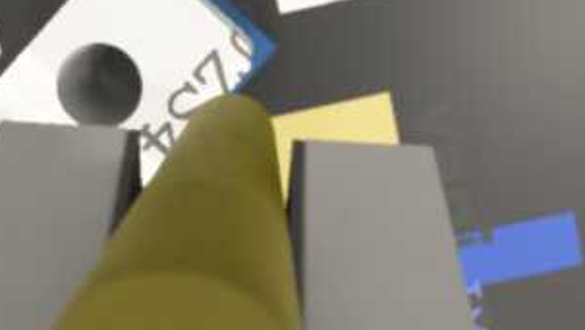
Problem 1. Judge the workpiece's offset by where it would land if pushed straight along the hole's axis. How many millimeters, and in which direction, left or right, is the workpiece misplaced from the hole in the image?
21.0 mm, right

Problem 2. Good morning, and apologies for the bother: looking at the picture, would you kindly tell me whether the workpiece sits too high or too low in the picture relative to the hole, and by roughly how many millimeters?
Too low, by 4.3 mm

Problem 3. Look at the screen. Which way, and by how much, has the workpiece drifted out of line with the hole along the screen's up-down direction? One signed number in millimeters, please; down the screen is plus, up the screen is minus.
+4.3 mm

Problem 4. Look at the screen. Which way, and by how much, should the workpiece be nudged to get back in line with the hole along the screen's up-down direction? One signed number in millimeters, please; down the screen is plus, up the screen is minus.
-4.3 mm
